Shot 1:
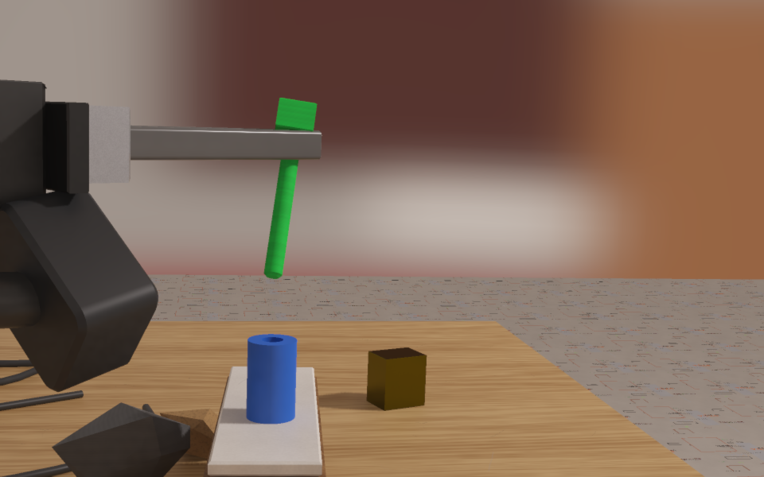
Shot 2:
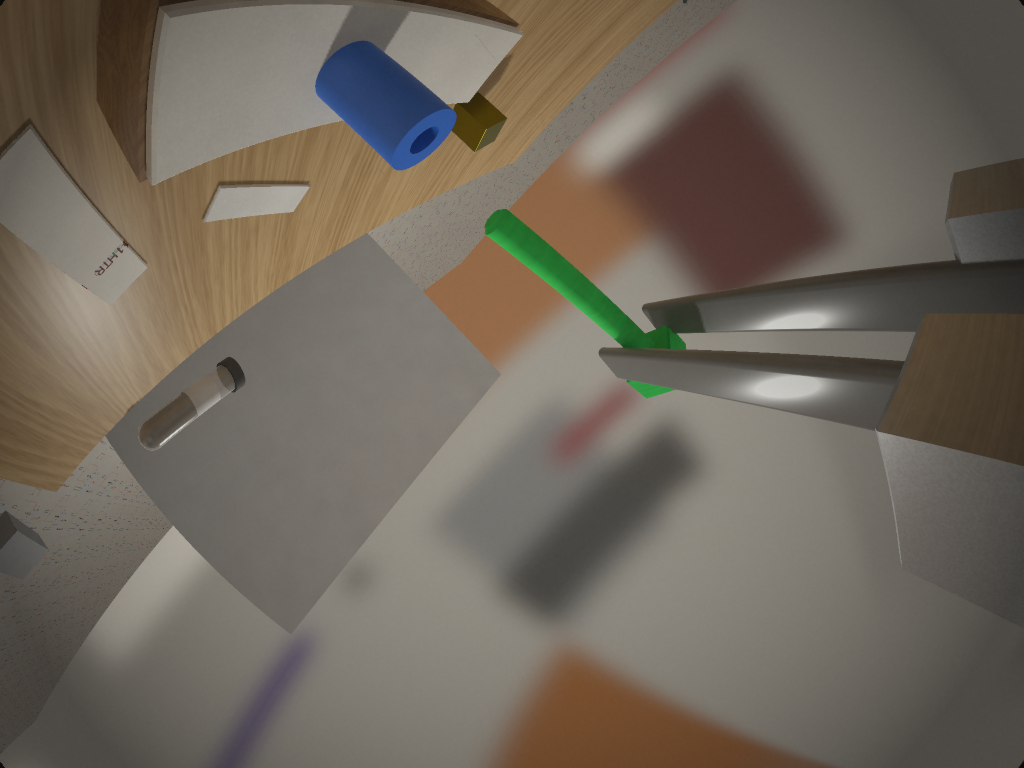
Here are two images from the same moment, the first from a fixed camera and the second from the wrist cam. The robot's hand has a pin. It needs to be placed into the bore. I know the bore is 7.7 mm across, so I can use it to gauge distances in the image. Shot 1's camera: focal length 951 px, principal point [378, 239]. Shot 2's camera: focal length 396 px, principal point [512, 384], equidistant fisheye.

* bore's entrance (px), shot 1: [272, 339]
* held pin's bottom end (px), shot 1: [272, 277]
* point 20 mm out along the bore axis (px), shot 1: [273, 283]
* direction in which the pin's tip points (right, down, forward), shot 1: [-0.10, 0.94, -0.31]
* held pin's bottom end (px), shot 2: [492, 218]
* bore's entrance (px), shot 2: [424, 140]
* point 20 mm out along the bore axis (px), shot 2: [490, 205]
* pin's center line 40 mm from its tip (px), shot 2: [618, 326]
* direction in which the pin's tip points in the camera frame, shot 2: [-0.73, -0.43, -0.53]
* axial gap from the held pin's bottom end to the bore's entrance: 22.7 mm
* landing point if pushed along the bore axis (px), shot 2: [414, 141]
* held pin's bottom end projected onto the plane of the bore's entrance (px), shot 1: [271, 341]

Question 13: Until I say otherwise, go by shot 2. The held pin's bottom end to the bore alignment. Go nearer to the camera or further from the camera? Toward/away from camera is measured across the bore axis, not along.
further

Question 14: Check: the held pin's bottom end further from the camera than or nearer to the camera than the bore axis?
nearer

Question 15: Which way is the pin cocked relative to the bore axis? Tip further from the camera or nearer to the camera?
nearer

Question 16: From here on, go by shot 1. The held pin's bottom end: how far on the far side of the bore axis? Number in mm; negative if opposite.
-3.6

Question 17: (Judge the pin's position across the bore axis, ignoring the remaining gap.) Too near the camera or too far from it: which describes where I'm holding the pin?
Too near the camera.
